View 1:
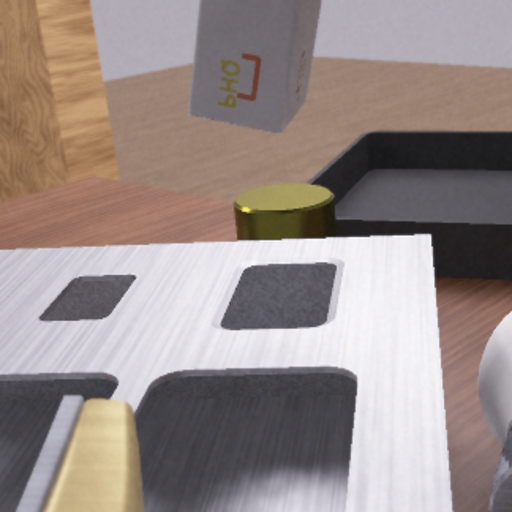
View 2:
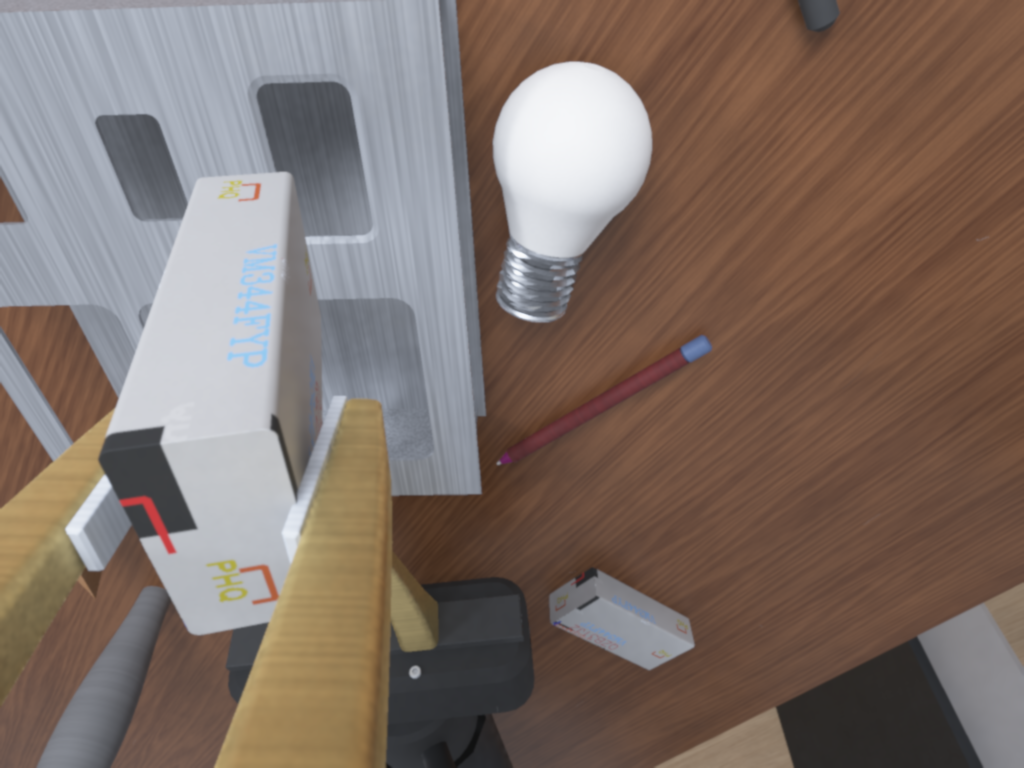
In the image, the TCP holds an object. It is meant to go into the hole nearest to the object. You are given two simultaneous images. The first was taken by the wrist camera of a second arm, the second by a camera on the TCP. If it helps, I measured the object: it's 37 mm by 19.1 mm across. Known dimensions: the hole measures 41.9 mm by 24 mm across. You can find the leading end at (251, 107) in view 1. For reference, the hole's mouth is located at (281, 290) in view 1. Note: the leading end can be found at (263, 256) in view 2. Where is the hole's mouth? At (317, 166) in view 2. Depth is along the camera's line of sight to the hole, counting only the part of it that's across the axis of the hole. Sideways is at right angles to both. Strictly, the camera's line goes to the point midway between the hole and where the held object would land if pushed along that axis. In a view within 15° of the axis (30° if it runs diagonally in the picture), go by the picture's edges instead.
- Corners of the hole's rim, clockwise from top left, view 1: (245, 262), (337, 259), (325, 324), (216, 327)
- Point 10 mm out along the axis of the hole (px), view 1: (278, 250)
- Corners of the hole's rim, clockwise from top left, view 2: (251, 84), (347, 81), (374, 236), (291, 238)
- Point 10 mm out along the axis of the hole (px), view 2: (308, 180)
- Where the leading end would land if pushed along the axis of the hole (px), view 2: (311, 179)
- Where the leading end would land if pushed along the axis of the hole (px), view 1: (269, 296)
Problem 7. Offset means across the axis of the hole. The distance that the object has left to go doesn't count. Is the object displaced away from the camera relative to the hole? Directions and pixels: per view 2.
Yes
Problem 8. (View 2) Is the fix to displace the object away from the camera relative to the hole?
No
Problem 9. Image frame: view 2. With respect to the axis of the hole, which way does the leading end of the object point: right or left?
Left
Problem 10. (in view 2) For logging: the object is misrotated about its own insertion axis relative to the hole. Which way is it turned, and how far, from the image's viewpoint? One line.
clockwise 2 degrees
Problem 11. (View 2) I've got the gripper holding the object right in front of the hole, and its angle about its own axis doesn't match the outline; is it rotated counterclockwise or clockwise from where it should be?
It's rotated 2° clockwise from where it should be.
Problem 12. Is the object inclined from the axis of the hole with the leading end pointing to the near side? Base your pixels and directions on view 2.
No
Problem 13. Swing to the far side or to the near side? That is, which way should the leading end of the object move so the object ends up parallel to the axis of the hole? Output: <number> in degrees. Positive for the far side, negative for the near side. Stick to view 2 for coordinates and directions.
-9
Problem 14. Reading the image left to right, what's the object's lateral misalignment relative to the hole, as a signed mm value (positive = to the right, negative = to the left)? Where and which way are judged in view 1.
-3 mm
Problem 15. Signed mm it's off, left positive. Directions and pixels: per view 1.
3 mm
